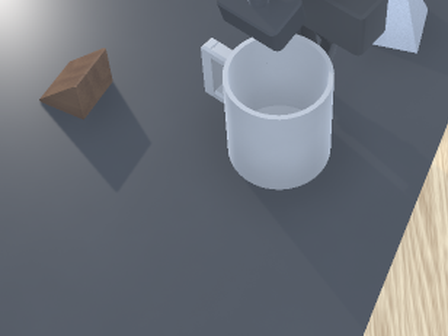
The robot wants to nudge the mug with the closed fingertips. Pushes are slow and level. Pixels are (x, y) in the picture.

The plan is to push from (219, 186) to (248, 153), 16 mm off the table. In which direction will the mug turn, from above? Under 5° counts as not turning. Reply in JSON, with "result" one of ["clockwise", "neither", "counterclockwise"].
{"result": "neither"}
